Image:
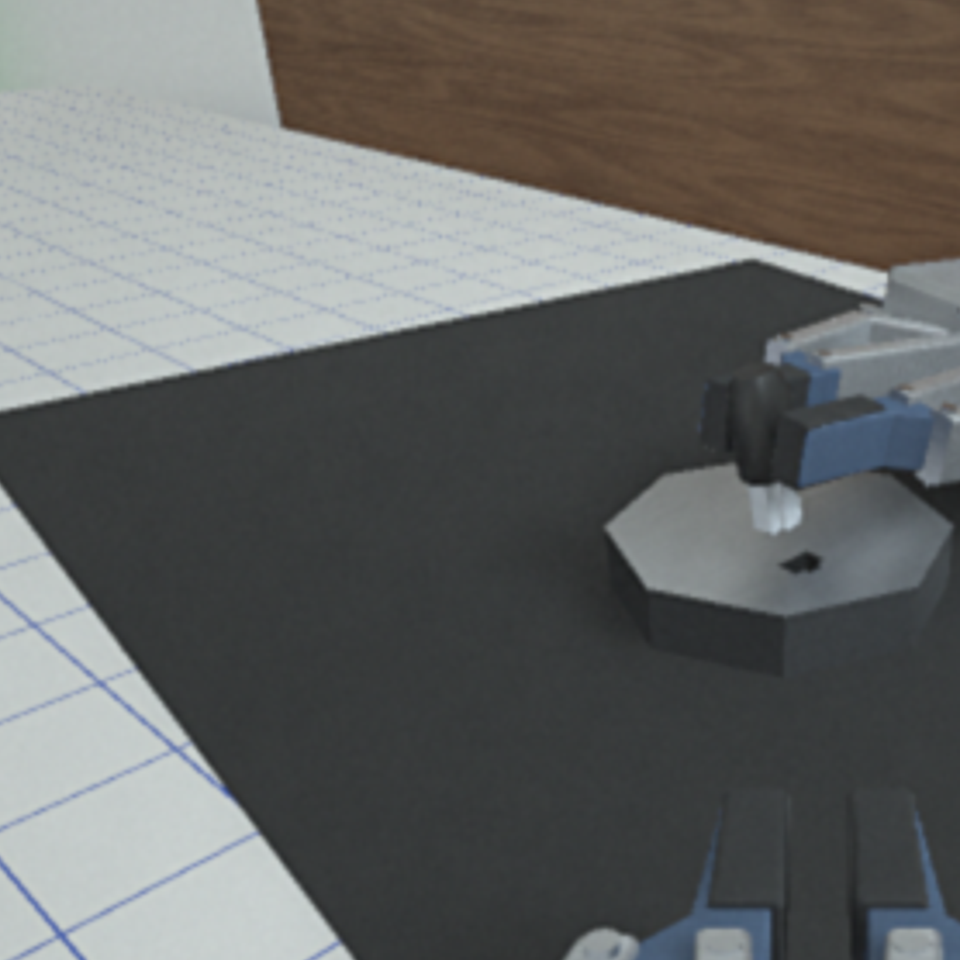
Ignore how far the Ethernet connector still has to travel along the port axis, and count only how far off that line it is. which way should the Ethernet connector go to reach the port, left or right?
right
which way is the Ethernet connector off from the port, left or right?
left
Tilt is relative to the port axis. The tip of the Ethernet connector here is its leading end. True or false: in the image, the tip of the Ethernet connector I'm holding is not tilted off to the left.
True
